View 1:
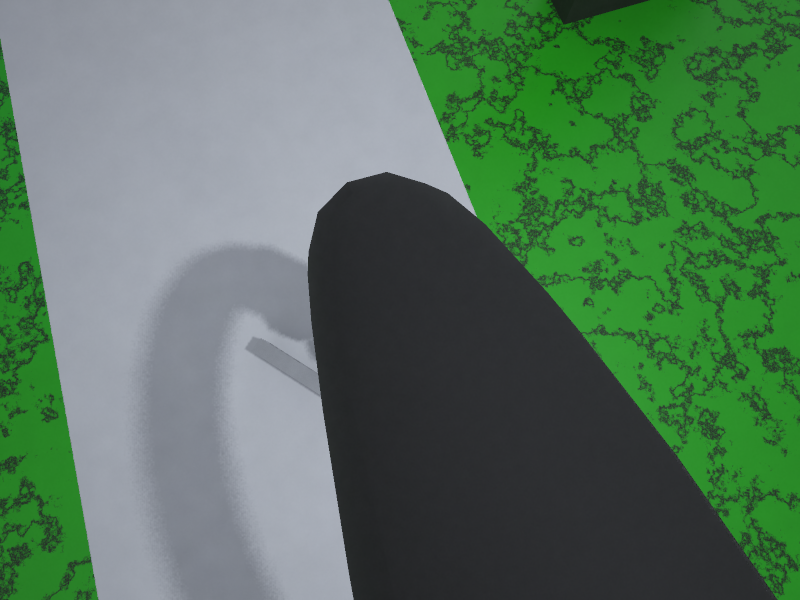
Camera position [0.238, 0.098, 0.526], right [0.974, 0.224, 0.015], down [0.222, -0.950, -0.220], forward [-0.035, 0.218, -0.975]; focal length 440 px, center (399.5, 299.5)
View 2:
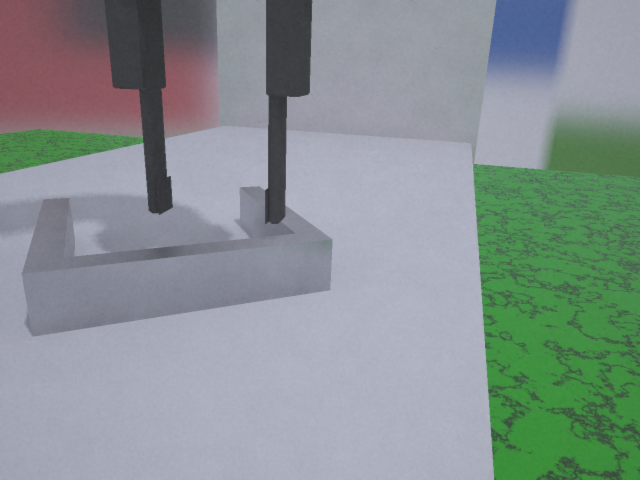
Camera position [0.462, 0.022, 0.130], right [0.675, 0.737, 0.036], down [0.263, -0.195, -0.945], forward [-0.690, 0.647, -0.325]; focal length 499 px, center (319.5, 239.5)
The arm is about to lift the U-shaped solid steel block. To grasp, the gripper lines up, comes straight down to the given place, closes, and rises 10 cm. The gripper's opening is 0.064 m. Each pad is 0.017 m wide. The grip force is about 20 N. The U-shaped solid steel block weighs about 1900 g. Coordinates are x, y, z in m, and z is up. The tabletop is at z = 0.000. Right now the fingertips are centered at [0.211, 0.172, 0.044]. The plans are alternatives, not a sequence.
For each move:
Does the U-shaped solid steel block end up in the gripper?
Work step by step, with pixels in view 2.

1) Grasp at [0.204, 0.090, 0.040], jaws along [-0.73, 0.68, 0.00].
Open fingertips: [32, 272] and [94, 228]
Their height above the table: 0.040 m
Way in: clear.
Between the pads: nothing. They close 0.007 m short of it.
Answer: No.

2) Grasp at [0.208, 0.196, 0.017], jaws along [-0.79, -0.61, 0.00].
Open fingertips: [200, 245] and [295, 254]
Their height above the table: 0.017 m
Way in: a finger hits the U-shaped solid steel block at [293, 232].
Answer: No.
